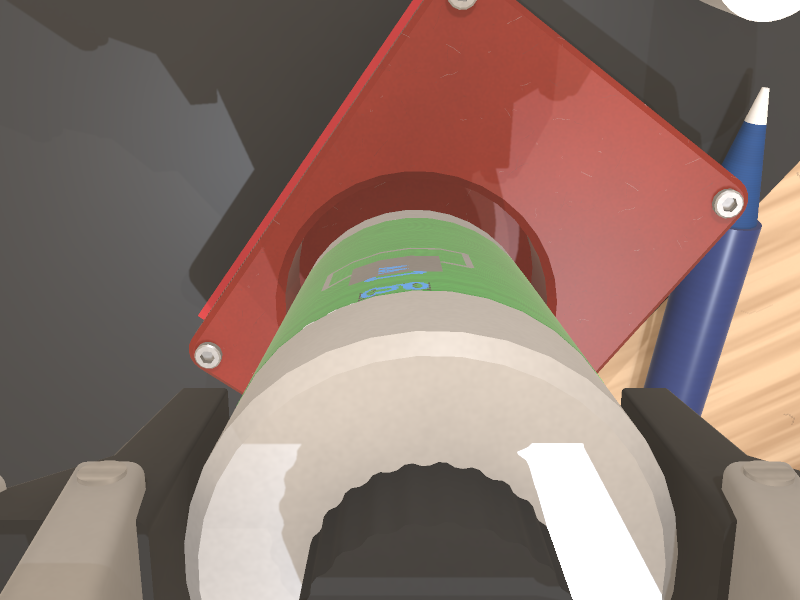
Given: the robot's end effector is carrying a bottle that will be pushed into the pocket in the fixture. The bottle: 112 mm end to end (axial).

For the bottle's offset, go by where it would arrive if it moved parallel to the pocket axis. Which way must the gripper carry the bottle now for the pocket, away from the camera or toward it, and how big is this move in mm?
Toward the camera, 1.5 mm.

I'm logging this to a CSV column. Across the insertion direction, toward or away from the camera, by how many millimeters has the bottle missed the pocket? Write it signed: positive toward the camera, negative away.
-1.5

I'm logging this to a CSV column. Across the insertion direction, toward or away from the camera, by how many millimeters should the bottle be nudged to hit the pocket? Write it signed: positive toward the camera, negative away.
1.5

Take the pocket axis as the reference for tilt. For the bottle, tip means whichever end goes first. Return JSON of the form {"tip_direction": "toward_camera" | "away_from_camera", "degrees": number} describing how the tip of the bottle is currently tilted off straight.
{"tip_direction": "away_from_camera", "degrees": 7}

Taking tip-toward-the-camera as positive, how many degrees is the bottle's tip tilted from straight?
-7 degrees
